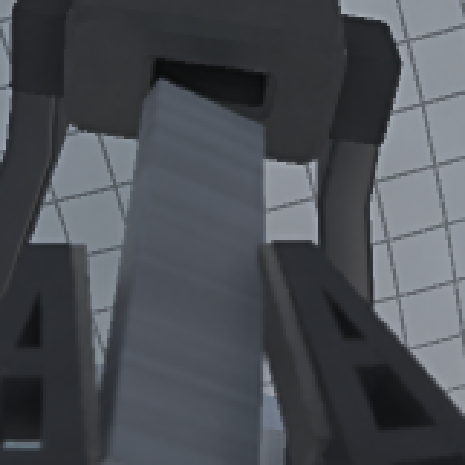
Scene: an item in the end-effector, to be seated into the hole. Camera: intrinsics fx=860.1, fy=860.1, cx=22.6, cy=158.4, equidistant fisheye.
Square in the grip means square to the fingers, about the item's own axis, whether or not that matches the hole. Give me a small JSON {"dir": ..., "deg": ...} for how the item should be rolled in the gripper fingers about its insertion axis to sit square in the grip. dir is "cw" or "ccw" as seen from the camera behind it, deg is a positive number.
{"dir": "ccw", "deg": 21}
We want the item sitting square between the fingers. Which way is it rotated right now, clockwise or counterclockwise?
Right now it's rotated clockwise, by 21°.
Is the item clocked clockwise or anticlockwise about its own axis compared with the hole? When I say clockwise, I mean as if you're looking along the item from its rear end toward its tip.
Clockwise
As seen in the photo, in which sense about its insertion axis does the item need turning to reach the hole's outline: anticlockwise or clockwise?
anticlockwise
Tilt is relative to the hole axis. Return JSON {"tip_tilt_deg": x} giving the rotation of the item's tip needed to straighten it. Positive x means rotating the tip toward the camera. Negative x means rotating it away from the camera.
{"tip_tilt_deg": -5}
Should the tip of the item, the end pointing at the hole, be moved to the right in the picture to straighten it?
Yes
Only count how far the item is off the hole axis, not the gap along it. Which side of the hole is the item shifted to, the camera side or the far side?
The camera side, 1.8 mm.
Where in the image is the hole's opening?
[207, 88]
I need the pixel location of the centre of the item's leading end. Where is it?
[204, 116]
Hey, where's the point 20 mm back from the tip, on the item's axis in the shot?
[196, 227]
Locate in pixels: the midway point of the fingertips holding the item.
[170, 266]
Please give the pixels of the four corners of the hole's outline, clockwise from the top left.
[151, 62], [268, 79], [262, 113], [148, 96]
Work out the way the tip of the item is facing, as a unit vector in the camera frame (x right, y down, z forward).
[0.19, -0.68, 0.71]
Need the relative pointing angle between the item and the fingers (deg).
14°
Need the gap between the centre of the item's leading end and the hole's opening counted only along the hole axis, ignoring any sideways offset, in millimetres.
9.6 mm
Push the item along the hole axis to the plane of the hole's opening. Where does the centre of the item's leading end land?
[209, 77]
